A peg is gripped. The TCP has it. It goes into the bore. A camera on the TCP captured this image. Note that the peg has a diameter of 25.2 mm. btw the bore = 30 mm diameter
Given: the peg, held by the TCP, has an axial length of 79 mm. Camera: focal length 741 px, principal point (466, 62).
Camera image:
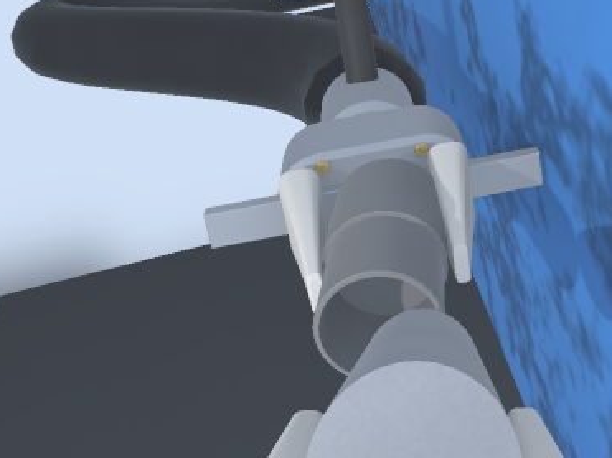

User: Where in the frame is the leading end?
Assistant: (421, 369)

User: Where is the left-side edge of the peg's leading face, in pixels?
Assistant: (363, 367)

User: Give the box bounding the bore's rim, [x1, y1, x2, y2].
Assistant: [318, 276, 440, 379]

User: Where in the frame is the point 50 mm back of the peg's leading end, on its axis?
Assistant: (417, 421)

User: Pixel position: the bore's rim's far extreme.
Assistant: (377, 379)

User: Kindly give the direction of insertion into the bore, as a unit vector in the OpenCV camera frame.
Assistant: [-0.05, -0.30, 0.95]

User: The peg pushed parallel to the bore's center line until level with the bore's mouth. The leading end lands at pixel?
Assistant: (421, 307)

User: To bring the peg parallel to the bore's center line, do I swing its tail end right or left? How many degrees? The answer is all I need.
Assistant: right, 2 degrees

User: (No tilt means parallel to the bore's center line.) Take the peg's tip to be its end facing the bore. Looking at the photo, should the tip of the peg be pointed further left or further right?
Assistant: It should be pointed further left.

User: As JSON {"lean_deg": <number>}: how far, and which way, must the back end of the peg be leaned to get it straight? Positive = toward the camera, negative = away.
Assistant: {"lean_deg": -31}

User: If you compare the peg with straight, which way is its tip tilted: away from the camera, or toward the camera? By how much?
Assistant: Away from the camera, 31 degrees

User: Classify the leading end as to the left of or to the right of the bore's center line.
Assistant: right

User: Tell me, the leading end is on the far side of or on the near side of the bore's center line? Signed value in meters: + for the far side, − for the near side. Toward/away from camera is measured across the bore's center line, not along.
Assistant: -0.0067

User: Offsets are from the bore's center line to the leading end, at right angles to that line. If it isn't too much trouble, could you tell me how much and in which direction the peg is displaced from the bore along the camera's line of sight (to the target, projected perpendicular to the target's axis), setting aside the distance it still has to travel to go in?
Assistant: 6.7 mm toward the camera
